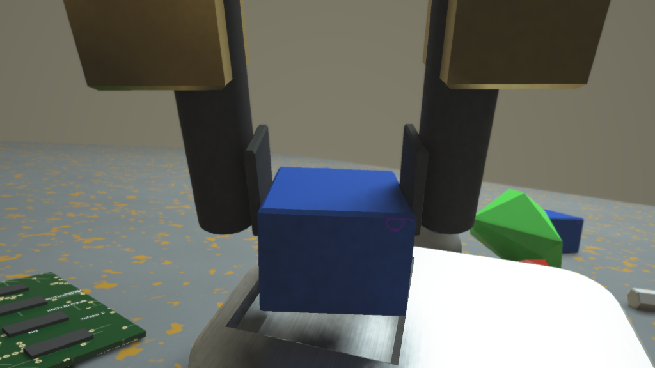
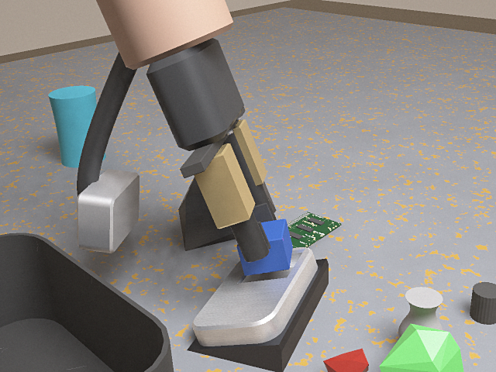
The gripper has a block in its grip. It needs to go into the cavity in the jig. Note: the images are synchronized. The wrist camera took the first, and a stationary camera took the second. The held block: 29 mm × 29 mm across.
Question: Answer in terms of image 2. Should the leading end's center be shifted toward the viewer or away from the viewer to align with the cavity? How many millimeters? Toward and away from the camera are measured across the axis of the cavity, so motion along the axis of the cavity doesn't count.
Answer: away, 0.3 mm
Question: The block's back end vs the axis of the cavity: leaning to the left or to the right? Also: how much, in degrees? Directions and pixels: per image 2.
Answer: right, 6 deg
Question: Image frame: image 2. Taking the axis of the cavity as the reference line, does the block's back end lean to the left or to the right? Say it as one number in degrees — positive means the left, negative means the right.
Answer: -6
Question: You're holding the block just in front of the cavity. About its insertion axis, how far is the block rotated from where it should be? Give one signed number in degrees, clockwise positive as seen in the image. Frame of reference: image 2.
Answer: -15°
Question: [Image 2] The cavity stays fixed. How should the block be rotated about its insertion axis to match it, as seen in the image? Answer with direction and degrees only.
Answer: clockwise 15 degrees
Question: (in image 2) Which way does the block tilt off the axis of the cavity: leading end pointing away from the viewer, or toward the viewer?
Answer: away
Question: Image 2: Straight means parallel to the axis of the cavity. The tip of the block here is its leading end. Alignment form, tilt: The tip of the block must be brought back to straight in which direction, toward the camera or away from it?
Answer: The tip must be brought back 4° toward the camera.
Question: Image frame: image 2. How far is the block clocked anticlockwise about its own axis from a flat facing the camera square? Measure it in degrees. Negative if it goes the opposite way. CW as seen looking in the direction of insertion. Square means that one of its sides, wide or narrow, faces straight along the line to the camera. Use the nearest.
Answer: -13
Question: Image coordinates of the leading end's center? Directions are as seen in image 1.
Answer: (332, 277)
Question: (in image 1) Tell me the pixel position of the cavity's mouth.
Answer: (331, 287)
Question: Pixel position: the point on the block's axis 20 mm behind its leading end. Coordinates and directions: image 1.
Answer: (336, 196)
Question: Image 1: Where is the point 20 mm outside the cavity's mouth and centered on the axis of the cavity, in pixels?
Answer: (331, 213)
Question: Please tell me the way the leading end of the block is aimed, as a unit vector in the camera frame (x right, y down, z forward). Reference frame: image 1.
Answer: [-0.04, 0.95, 0.32]
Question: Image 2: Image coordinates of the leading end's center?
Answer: (269, 261)
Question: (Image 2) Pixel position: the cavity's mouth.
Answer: (271, 265)
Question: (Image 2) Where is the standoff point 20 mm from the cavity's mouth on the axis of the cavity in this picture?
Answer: (261, 239)
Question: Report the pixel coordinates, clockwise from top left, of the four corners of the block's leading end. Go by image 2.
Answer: (252, 254), (291, 248), (288, 269), (246, 275)
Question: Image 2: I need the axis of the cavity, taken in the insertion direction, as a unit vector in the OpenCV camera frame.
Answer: [0.34, 0.90, 0.28]
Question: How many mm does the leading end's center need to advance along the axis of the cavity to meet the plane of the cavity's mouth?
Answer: 3.2 mm
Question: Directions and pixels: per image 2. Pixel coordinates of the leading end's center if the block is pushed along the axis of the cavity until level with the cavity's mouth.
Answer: (271, 266)
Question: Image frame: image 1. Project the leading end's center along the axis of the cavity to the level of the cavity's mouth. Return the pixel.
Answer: (332, 287)
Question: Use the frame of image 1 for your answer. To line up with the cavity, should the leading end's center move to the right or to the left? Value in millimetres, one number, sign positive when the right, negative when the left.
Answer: -0.3
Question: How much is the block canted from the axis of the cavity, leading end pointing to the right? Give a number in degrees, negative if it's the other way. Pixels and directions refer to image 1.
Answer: -2
